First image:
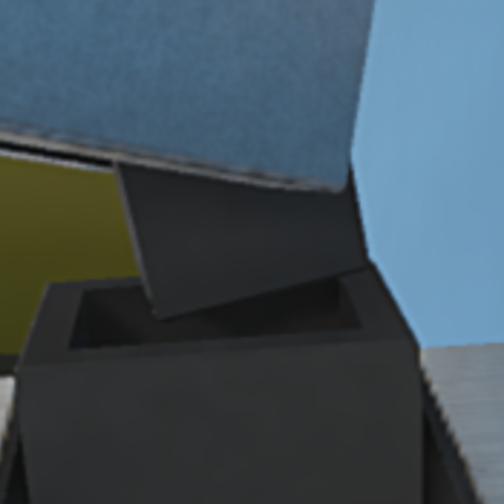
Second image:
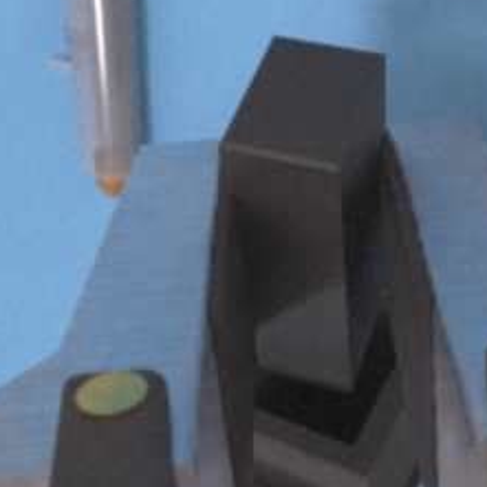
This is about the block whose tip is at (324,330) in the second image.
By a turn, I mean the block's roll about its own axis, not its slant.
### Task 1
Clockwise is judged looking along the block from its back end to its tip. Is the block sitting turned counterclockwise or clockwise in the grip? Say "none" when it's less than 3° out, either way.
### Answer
clockwise
